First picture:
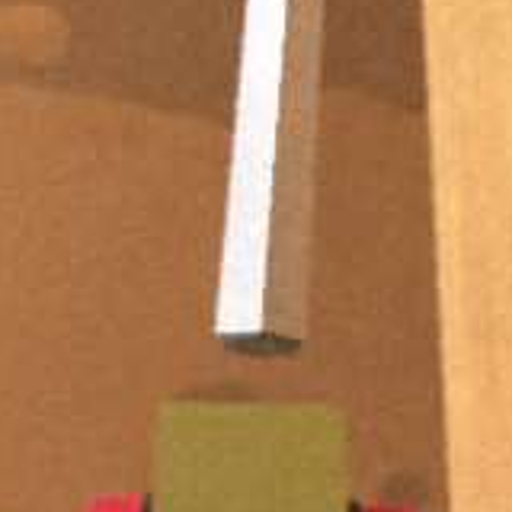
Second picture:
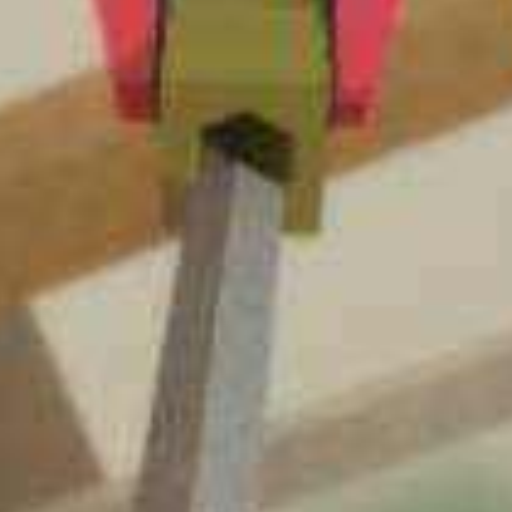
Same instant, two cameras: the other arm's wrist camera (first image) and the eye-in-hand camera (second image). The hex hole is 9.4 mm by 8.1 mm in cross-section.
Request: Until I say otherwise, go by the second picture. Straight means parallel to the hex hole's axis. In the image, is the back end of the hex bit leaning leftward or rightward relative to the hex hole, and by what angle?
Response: Leftward, 3.6°
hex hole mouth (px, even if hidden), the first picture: [253, 419]
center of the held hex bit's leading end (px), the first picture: [260, 348]
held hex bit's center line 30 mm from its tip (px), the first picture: [283, 47]
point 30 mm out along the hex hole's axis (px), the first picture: [259, 95]
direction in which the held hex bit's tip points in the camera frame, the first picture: [-0.10, 0.86, -0.50]
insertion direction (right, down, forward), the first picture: [-0.03, 0.87, -0.50]
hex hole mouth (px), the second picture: [243, 159]
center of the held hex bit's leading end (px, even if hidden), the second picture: [236, 203]
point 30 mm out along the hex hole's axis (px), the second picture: [240, 402]
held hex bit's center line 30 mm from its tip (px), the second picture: [203, 469]
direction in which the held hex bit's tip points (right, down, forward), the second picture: [0.15, -0.45, 0.88]
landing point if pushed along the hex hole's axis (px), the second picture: [237, 164]
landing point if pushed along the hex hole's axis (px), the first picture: [259, 420]
